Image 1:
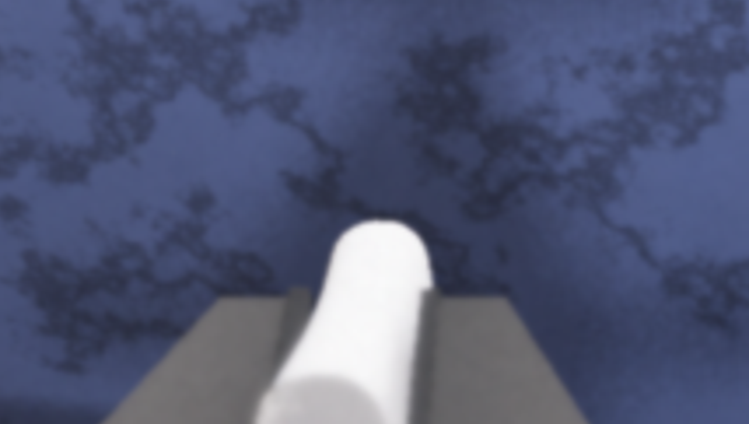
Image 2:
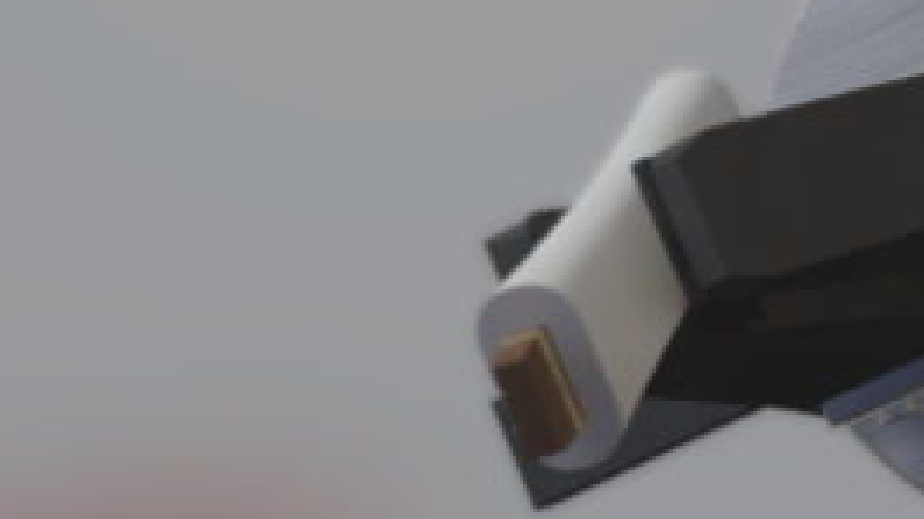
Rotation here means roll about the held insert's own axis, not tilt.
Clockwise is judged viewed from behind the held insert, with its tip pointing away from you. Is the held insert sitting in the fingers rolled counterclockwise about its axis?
yes
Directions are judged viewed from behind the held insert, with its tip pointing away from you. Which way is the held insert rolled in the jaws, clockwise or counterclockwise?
counterclockwise
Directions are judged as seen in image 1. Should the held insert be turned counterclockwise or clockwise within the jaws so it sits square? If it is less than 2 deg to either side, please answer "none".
clockwise
